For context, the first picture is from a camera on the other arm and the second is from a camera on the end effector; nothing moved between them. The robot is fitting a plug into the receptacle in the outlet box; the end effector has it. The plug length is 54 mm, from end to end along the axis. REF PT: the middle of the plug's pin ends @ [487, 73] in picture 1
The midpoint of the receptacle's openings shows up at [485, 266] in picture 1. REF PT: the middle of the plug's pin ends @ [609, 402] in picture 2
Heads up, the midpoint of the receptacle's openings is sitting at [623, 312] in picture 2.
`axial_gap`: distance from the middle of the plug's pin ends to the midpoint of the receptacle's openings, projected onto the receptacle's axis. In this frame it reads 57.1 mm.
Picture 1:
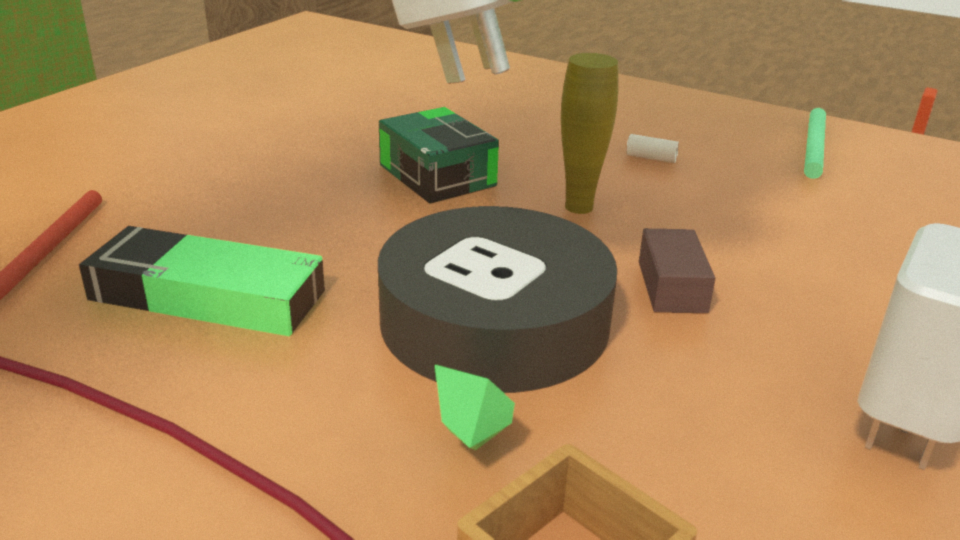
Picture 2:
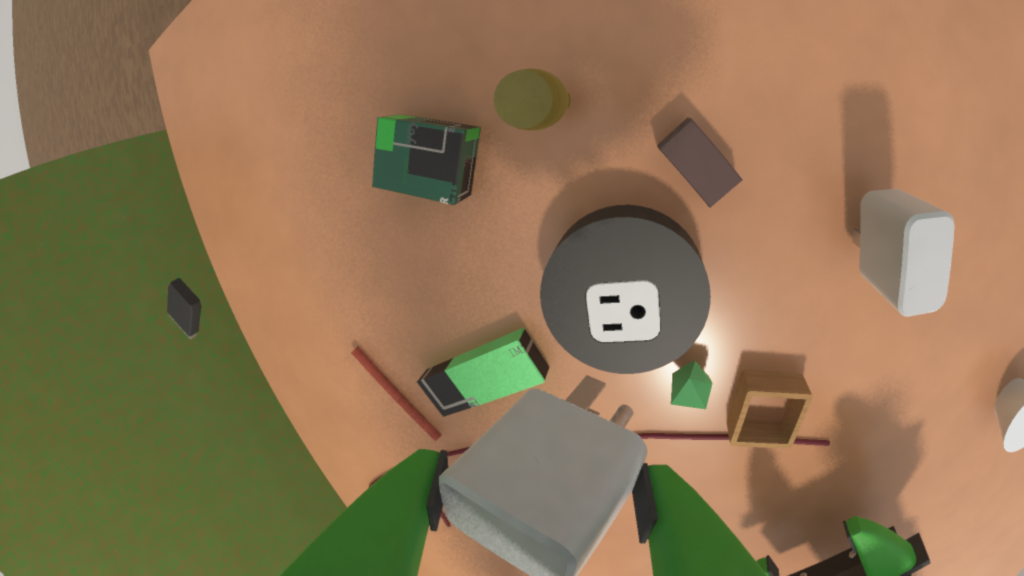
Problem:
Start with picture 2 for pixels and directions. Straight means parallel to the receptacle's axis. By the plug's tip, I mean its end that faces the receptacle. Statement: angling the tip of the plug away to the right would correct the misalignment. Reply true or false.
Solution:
false
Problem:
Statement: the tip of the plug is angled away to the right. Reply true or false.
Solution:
true
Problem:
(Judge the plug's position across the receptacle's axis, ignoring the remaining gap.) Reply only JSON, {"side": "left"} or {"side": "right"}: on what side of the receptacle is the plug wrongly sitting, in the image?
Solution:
{"side": "left"}
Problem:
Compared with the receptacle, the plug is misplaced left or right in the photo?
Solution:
Left
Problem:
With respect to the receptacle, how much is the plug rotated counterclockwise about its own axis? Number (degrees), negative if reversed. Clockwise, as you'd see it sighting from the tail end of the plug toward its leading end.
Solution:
-14
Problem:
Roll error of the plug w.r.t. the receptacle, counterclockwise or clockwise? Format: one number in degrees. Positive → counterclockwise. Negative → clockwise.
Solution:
-14
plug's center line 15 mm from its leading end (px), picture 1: [470, 15]
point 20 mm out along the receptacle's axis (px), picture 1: [487, 204]
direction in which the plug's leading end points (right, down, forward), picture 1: [0.27, 0.91, 0.32]
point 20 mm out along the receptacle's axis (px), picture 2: [620, 337]
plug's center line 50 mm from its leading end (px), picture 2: [508, 528]
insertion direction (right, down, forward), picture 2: [0.27, -0.40, 0.88]
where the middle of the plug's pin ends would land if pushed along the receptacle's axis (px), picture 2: [620, 314]
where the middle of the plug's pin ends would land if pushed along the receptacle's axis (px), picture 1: [480, 265]
